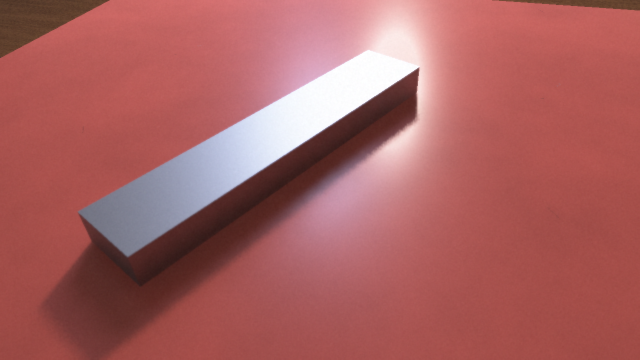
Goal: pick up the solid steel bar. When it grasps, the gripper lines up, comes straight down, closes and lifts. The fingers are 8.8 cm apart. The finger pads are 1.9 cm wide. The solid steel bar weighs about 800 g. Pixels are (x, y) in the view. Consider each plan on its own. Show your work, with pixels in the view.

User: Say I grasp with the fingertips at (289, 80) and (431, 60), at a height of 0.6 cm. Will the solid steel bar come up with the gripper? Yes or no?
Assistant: Way in: clear.
The fingers overlap it by 1.0 cm from their tips.
They meet a corner or a slope.
That's too steep for friction to hold.
Answer: No

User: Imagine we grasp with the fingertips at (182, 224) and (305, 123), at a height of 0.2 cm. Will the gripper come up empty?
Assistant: Way in: a finger hits the solid steel bar at (157, 194).
Answer: Yes

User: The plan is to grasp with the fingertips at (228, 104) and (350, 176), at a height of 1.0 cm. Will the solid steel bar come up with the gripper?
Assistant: Way in: clear.
The fingers overlap it by 0.6 cm from their tips.
Width at the pads: 3.6 cm
Once gripped, the pads press on it about 5° from head-on.
Weight: about 800 g
Center of mass: (282, 139), 0.0 cm horizontally from the middle of where it's gripped
The pads can hold that.
Answer: Yes

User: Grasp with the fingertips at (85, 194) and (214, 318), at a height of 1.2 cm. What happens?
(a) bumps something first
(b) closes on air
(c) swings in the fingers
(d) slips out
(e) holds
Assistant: Way in: clear.
The fingers overlap it by 0.4 cm from their tips.
Width at the pads: 3.7 cm
Once gripped, the pads press on it head-on.
Weight: about 800 g
Center of mass: (282, 139), 8.3 cm horizontally from the middle of where it's gripped
That's more twist than the pads can resist.
Answer: c

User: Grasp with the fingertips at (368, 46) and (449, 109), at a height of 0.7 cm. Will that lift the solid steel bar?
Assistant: Way in: clear.
The fingers overlap it by 0.9 cm from their tips.
They meet a corner or a slope.
That's too steep for friction to hold.
Answer: No.

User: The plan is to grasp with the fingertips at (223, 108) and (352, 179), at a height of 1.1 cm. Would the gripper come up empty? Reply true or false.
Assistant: Way in: clear.
The fingers overlap it by 0.5 cm from their tips.
Width at the pads: 3.5 cm
Once gripped, the pads press on it head-on.
Weight: about 800 g
Center of mass: (282, 139), 0.3 cm horizontally from the middle of where it's gripped
The pads can hold that.
Answer: false
